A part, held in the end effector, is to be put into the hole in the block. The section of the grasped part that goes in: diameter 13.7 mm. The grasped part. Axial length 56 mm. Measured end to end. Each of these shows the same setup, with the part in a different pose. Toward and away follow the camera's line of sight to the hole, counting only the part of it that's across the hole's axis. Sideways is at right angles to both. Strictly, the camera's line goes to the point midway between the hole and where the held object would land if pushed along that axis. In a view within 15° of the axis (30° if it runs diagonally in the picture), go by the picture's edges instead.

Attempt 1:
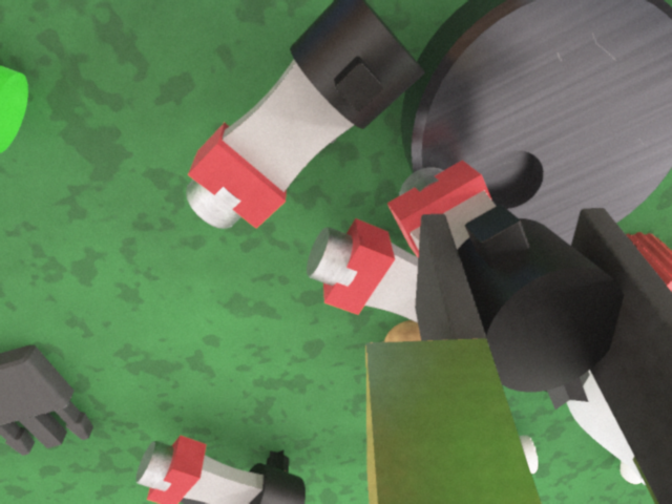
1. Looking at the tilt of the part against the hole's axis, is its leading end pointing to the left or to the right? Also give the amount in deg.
Left, 10°
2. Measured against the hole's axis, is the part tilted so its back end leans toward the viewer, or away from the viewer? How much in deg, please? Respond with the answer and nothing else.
0°
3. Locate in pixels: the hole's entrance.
(511, 180)

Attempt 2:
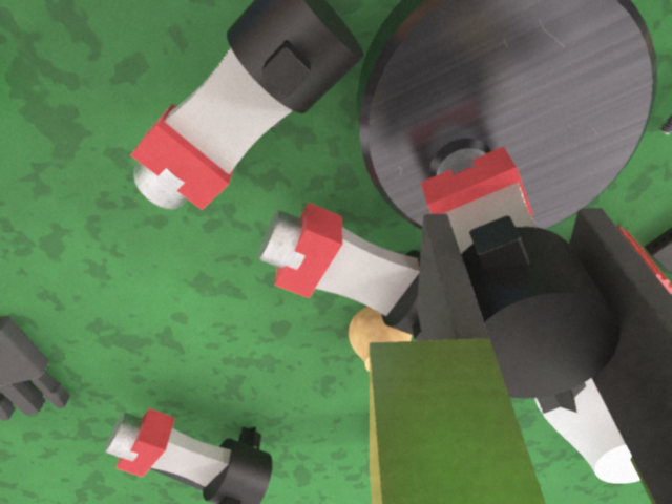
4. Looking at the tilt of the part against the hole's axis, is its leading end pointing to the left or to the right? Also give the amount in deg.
0°
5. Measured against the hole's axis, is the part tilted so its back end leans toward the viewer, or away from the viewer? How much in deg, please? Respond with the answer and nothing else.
0°
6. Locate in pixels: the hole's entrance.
(462, 168)

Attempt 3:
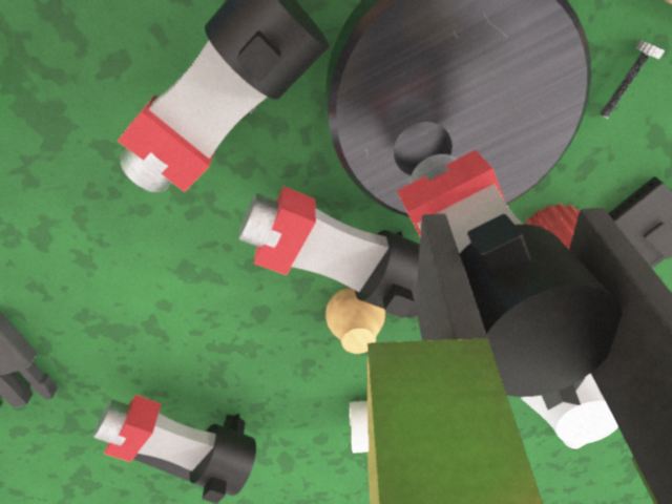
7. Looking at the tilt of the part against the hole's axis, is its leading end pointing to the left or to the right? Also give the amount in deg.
Left, 5°
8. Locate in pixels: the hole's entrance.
(422, 150)

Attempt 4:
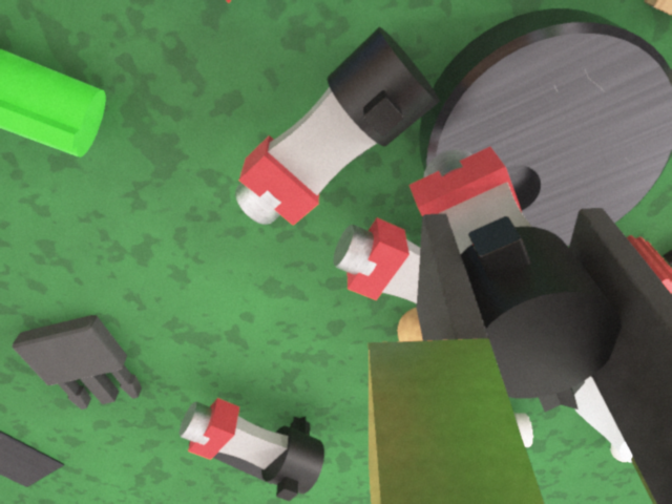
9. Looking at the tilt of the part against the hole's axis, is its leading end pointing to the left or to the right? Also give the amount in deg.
Left, 3°
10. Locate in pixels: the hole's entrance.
(512, 190)

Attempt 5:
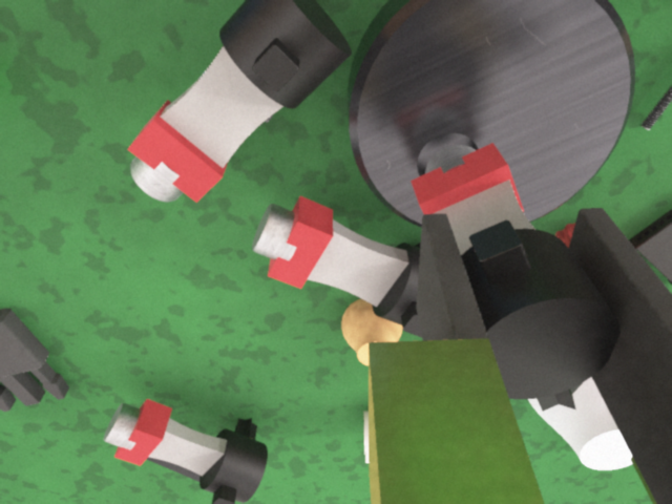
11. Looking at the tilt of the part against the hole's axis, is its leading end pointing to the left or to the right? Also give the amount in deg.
Left, 2°
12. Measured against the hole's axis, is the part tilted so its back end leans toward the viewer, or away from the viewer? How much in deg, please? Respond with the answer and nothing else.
Away, 3°
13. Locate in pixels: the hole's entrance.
(448, 162)
